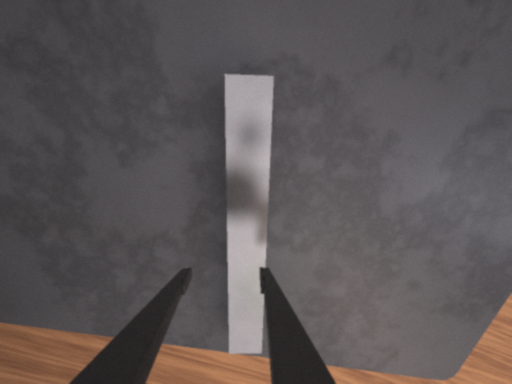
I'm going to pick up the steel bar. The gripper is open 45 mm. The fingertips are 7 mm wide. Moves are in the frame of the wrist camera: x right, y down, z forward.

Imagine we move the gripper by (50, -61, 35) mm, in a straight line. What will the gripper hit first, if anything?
The steel bar

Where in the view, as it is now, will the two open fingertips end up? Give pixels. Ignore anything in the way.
(264, 183) and (316, 183)

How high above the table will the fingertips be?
-9 mm
